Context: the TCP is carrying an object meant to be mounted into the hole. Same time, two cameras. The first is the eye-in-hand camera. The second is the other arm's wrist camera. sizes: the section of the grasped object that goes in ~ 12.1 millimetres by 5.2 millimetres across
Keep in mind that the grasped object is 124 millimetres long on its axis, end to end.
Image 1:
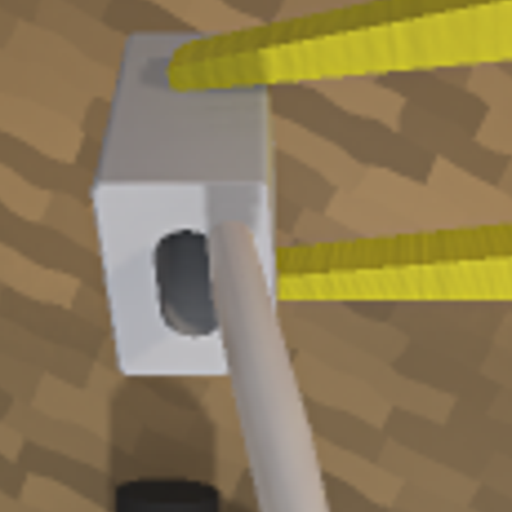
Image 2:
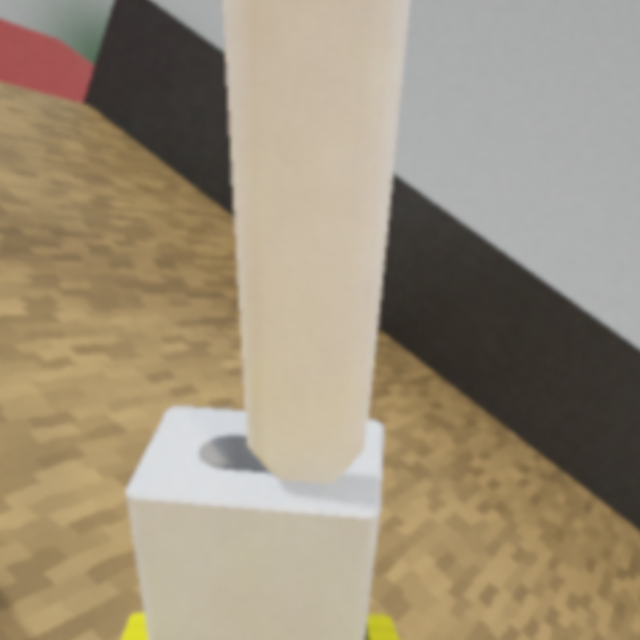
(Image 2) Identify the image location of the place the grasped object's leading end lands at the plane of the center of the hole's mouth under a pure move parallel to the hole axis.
[304, 481]

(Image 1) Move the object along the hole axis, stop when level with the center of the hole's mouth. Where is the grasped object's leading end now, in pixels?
[228, 245]

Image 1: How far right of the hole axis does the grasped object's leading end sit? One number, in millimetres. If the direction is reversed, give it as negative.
4.1

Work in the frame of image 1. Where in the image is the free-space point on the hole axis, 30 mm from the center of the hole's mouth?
[176, 440]

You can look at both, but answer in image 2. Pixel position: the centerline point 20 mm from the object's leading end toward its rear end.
[309, 295]

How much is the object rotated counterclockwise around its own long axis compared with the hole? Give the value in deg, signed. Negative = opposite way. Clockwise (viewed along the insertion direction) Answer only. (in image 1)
0

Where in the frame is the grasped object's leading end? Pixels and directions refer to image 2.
[305, 472]

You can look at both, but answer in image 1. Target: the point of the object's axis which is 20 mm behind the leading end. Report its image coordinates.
[252, 345]

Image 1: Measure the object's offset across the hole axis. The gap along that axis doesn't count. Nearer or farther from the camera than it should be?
nearer

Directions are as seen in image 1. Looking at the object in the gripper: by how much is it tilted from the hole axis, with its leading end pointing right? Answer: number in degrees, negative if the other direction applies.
-9

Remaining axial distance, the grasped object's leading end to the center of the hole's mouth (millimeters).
1.2 mm

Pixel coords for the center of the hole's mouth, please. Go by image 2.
[263, 454]

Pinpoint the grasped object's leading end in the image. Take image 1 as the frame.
[227, 251]

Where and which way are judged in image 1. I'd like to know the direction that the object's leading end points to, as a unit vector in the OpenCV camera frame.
[-0.25, -0.65, 0.71]

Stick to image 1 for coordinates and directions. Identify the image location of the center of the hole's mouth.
[190, 285]

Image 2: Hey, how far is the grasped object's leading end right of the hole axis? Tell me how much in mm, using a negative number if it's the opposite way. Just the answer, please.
4.6
